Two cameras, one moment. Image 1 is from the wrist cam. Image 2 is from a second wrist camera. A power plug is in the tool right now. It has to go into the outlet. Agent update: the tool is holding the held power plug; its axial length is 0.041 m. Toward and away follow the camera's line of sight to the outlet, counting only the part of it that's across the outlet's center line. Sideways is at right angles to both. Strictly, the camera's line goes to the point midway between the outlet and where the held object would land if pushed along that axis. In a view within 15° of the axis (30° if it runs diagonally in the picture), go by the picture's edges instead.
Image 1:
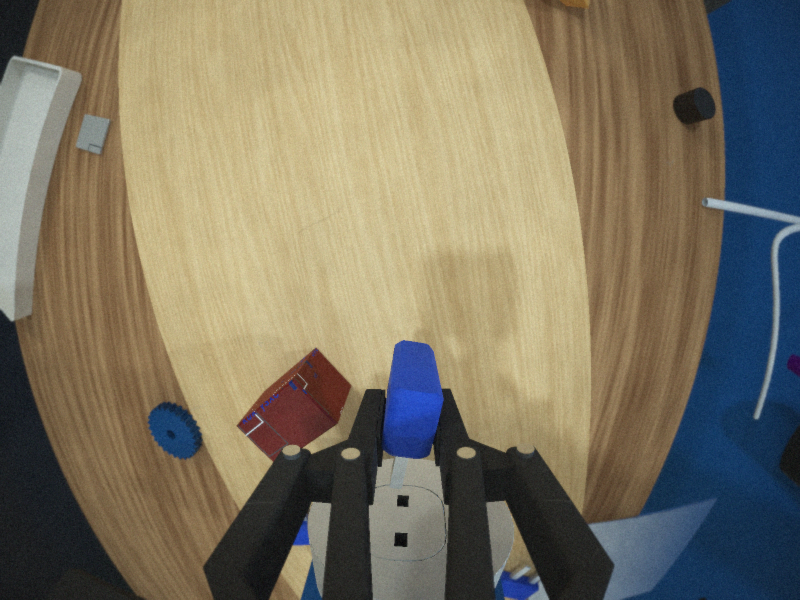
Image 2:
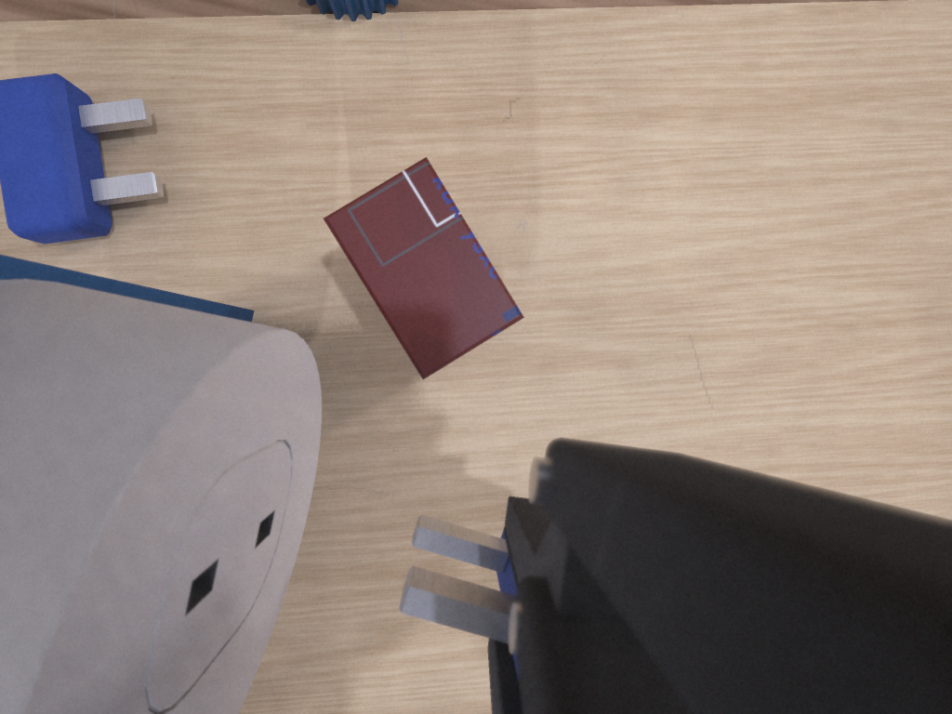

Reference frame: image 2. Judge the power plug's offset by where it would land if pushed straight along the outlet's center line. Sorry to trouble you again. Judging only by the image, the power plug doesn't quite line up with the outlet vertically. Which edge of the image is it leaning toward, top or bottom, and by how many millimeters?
Top, 5 mm
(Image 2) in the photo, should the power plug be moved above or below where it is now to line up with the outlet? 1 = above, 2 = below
2
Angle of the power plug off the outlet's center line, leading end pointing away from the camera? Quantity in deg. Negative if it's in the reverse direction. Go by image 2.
-4
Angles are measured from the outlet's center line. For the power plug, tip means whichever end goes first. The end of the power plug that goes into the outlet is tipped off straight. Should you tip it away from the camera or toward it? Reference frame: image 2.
away
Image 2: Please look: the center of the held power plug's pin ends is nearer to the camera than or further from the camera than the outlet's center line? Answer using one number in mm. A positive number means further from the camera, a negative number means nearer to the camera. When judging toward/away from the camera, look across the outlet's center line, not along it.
1
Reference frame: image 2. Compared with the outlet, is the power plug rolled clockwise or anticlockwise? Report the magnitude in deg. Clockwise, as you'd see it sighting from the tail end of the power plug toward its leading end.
Anticlockwise, 1°
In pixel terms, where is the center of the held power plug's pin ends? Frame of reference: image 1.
(396, 463)
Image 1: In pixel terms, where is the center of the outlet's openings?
(402, 519)
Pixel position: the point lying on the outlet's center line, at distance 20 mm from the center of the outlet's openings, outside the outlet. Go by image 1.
(405, 484)
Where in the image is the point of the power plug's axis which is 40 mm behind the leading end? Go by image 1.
(416, 365)
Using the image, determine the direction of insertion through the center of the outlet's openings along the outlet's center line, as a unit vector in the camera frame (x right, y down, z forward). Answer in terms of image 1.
[-0.06, 0.97, 0.23]
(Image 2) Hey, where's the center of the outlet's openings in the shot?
(238, 553)
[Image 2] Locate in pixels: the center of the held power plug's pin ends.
(410, 554)
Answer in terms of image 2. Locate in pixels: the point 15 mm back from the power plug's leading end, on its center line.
(493, 578)
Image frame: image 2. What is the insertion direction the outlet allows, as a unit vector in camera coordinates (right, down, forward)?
[-0.98, -0.20, -0.04]
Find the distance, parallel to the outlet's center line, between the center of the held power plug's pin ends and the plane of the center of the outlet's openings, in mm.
27 mm
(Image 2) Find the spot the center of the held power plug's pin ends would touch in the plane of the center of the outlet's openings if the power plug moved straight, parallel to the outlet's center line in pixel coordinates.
(250, 524)
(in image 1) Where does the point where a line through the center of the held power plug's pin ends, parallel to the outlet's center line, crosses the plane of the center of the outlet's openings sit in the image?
(392, 514)
